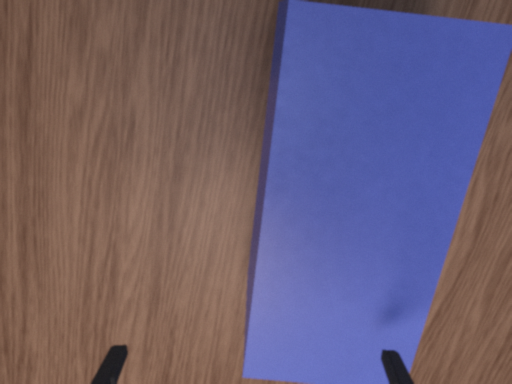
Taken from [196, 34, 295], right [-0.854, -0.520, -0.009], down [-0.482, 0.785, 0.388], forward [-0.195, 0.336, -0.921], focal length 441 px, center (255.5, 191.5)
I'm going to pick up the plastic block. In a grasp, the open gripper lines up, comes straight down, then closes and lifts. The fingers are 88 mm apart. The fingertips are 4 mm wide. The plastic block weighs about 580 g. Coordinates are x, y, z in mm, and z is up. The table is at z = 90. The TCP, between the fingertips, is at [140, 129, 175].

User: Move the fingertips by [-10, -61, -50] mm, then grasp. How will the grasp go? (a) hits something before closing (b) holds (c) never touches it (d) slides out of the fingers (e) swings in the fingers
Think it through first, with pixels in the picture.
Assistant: Open fingertips: [247, 172] and [461, 176]
Their height above the table: 35 mm
Way in: clear.
The fingers overlap it by 38 mm from their tips.
Width at the pads: 64 mm
Once gripped, the pads press on it about 5° from head-on.
Weight: about 580 g
Center of mass: [339, 190], 7 mm horizontally from the middle of where it's gripped
The pads can hold that.
Answer: b
